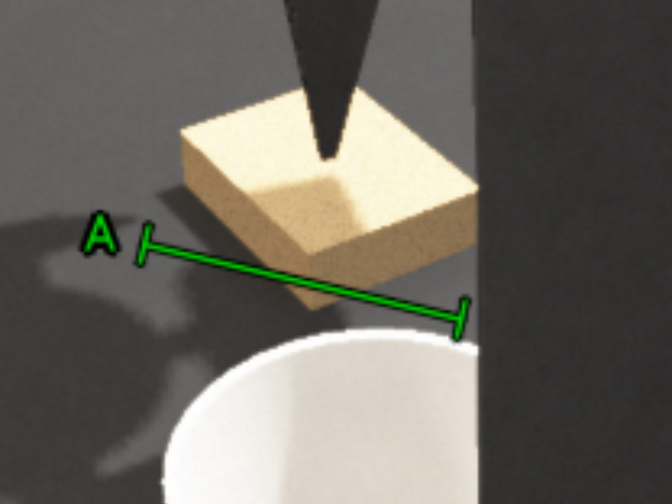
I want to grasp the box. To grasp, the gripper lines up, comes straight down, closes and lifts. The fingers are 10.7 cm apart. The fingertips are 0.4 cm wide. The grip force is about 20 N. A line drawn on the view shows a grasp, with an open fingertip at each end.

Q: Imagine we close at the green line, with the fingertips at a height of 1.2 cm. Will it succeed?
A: No
